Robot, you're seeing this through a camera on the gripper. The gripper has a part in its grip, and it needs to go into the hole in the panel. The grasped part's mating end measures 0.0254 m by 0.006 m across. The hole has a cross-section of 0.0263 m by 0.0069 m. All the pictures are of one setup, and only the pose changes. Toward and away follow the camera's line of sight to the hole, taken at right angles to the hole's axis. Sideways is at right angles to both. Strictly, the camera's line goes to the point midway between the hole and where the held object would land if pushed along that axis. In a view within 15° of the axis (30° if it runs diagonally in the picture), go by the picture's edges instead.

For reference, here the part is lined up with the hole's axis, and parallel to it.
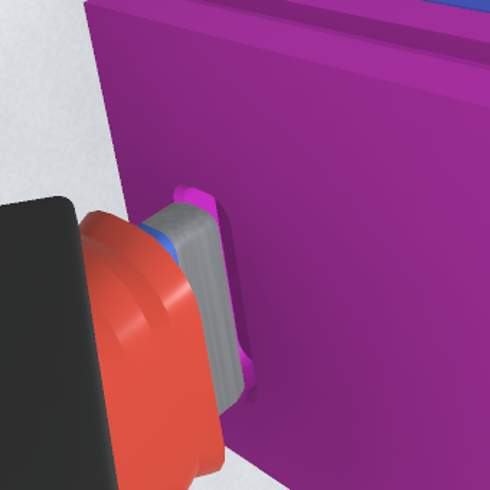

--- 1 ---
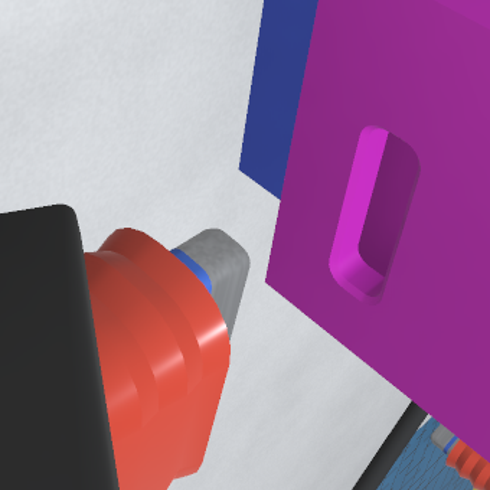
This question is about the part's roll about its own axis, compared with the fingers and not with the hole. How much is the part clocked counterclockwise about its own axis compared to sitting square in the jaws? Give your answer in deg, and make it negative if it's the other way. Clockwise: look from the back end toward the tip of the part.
-20
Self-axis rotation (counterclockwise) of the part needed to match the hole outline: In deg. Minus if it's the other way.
2
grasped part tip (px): [213, 315]
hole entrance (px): [371, 220]
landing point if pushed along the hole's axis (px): [358, 208]
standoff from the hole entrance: 25 mm
